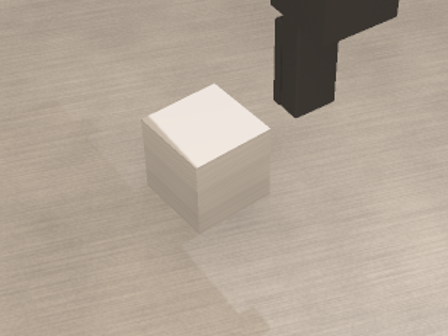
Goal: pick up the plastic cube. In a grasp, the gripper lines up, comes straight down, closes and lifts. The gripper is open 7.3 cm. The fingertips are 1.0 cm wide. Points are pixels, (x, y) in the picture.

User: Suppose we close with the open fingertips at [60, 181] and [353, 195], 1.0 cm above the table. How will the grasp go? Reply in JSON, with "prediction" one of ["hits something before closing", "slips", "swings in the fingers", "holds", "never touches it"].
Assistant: {"prediction": "slips"}
